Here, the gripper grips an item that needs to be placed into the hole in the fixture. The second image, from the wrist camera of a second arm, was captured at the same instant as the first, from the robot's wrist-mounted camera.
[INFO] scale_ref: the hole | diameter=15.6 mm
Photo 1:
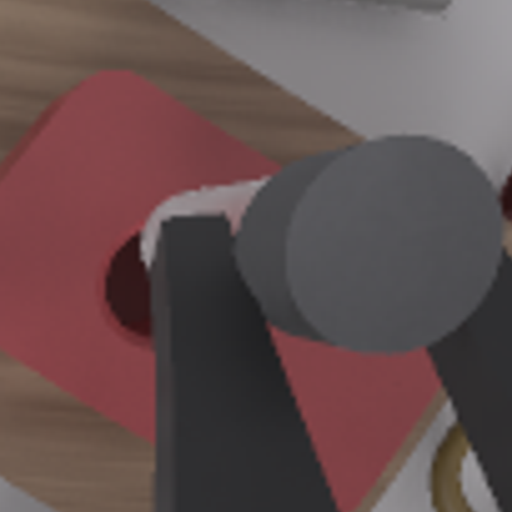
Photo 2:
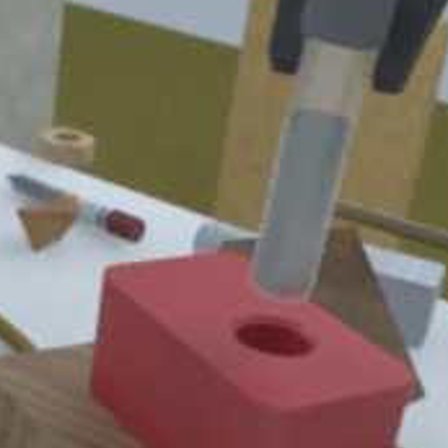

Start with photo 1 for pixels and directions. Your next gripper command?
Tilt the item's tail end 3° to the right, pivoting on its tip. Shift the item 5.6 mm toward the bottom of the picture. Then push it straight in.
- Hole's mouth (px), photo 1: [170, 282]
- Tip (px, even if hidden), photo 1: [194, 241]
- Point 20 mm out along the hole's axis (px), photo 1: [214, 290]
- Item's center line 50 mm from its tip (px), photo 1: [337, 245]
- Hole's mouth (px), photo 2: [274, 335]
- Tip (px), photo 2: [278, 290]
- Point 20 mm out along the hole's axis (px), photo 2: [293, 243]
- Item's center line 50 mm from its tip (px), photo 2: [343, 32]
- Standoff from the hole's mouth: 12.1 mm
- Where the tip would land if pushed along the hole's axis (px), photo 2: [267, 345]
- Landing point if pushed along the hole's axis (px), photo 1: [169, 240]
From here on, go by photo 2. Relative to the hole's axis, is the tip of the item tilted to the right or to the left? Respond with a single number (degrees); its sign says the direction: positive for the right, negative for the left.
-2
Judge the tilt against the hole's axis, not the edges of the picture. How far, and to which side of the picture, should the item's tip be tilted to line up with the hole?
2° to the right
